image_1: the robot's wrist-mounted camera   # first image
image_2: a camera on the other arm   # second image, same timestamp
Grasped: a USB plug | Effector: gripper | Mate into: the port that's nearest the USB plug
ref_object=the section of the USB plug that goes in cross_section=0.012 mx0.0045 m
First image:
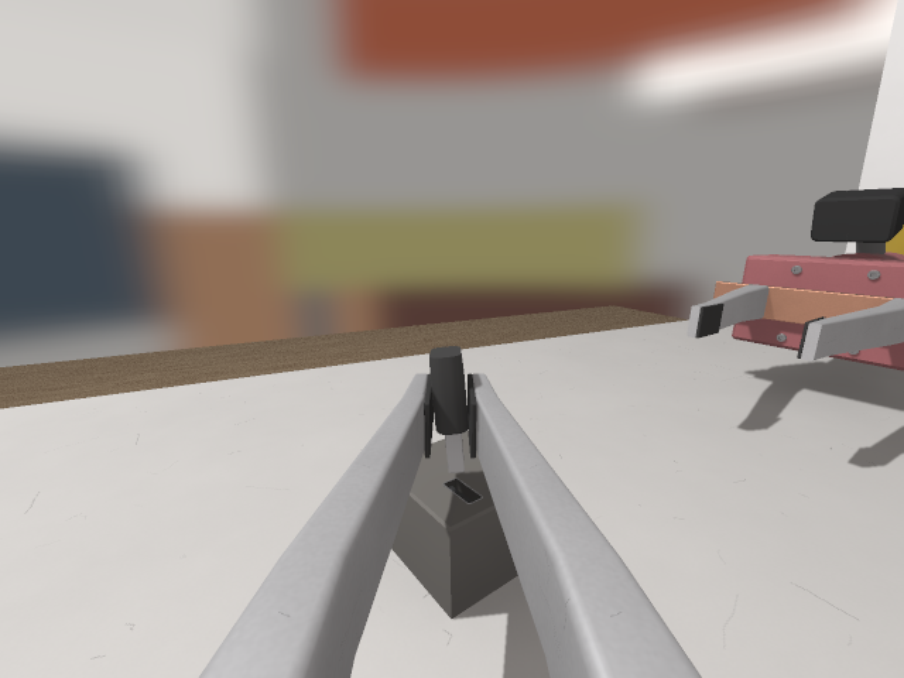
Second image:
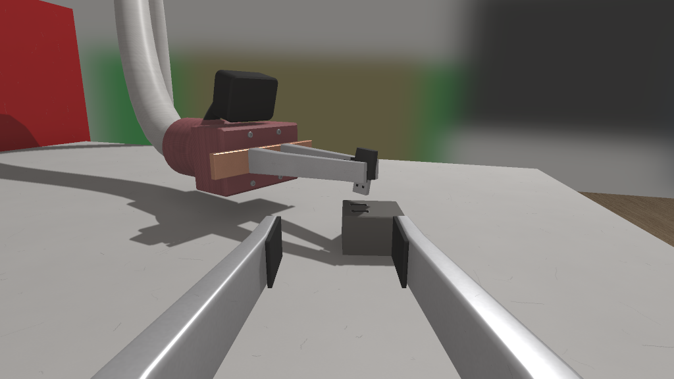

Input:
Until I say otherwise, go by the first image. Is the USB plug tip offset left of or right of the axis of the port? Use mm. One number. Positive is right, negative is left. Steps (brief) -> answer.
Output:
Leading end at (456, 463), port at (462, 490)
Gap along the axis ≈ 8.8 mm
Pushed straight in, it lands at (456, 489)
Its miss has a component of 5.5 px left
Scale that way ≈ 3.38 px/mm
Offset = 5.5 / 3.38 = 1.6 mm
Answer: -1.6
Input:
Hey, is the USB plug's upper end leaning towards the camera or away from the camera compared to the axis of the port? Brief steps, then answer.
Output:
If it were straight, the USB plug would be seen about 60° from end-on
It's seen about 64° from end-on
Its upper end leans 64 - 60 = 4° away from the camera, so its leading end points towards the camera
Answer: Away
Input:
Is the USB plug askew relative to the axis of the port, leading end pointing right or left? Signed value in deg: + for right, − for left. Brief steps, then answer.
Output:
Leading end at (456, 463)
30 mm back along its center line: (446, 363)
If it were straight, that would be at (455, 364)
The difference has a component of 8.7 px left
At about 3.62 px/mm, that's 8.7 / 3.62 = 2.4 mm
Its upper end leans asin(2.4 / 30) = 5° that way, so its leading end points right
Answer: 5
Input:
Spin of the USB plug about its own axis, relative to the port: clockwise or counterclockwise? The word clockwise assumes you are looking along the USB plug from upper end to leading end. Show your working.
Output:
Across its leading end, its midline runs from (448, 464) to (464, 462)
Matched to the port, that would run from (450, 465) to (462, 460)
So it's rolled about 36° clockwise
Answer: Clockwise
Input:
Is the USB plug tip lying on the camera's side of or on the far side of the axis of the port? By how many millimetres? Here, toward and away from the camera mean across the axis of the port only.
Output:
Far side, 0.3 mm
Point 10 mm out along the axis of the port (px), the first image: (462, 459)
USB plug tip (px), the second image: (360, 193)
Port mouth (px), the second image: (358, 204)
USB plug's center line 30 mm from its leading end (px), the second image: (366, 153)
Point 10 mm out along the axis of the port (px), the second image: (359, 191)
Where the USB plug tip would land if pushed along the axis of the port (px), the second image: (360, 204)
